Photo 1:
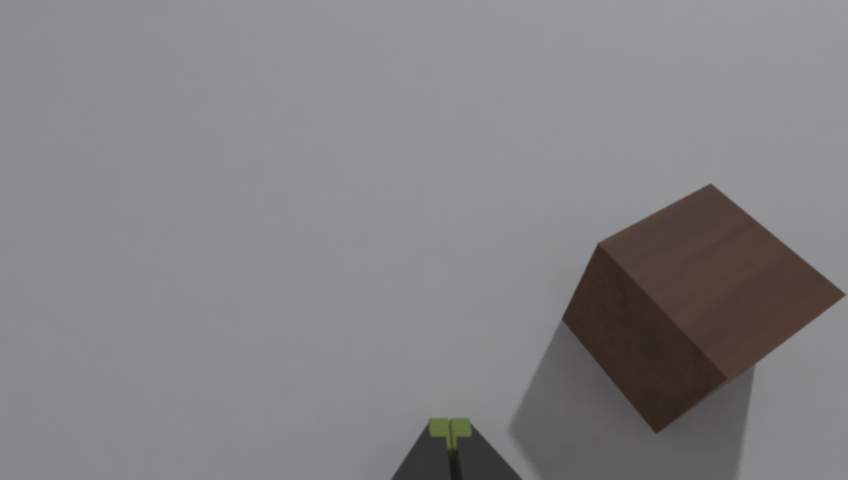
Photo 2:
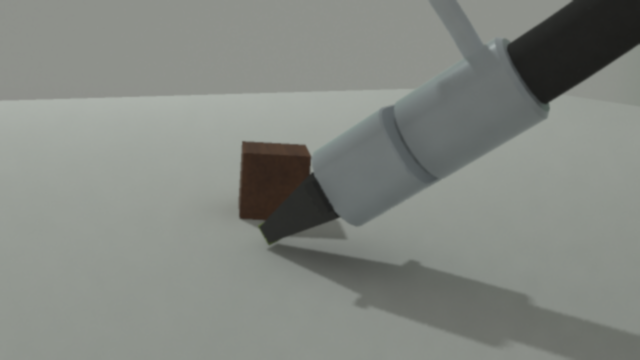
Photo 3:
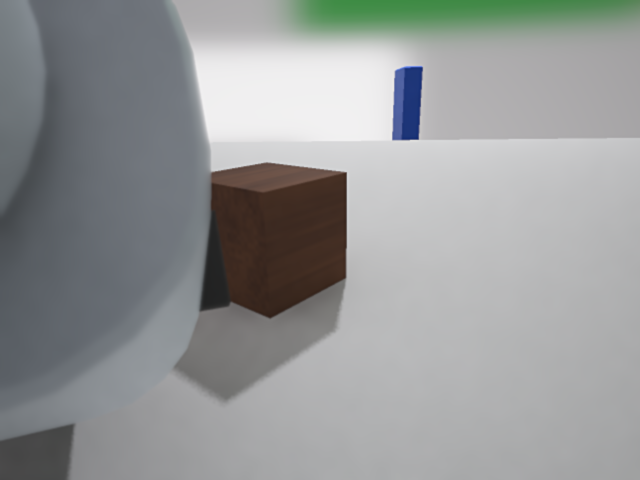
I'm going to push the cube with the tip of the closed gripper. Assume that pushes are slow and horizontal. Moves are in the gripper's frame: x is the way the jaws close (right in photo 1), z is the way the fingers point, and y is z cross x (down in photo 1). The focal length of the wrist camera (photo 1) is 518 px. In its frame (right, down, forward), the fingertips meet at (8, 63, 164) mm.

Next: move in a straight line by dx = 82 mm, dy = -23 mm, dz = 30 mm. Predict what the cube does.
It slides along with almost no turn.
